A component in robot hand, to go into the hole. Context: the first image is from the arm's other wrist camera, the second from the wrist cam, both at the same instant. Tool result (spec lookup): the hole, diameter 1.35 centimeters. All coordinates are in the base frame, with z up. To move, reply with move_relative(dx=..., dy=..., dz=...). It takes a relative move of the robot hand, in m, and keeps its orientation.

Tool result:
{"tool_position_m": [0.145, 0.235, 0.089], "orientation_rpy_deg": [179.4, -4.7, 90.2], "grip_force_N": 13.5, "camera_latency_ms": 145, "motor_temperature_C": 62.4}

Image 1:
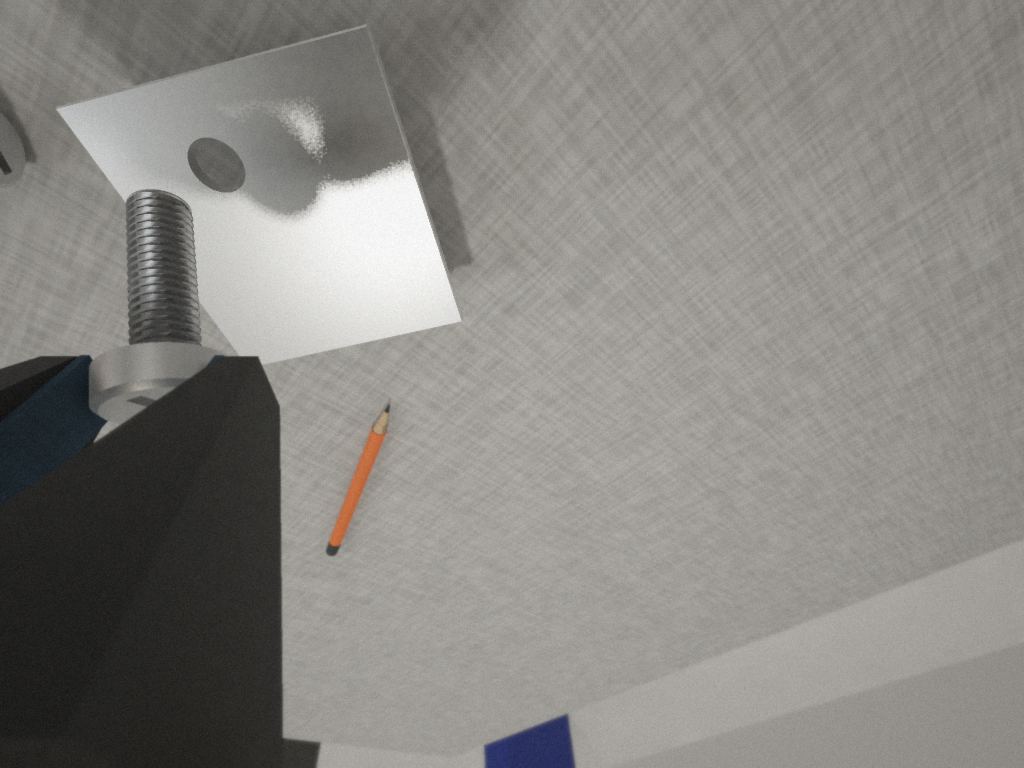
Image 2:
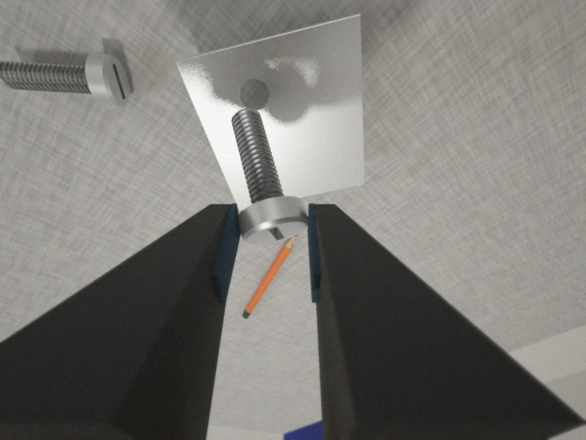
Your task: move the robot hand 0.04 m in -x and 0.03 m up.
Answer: move_relative(dx=-0.040, dy=0.000, dz=0.030)
